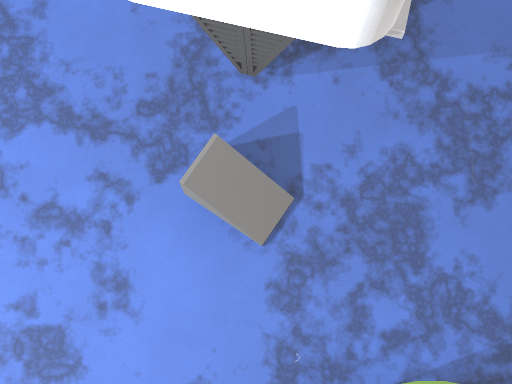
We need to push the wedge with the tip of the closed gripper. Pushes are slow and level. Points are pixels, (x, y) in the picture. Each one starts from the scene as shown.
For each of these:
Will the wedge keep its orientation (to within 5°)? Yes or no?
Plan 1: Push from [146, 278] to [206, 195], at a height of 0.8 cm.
No
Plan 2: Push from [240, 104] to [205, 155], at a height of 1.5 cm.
No
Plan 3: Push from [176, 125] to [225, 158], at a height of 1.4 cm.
No
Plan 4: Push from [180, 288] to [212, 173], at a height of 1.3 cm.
No
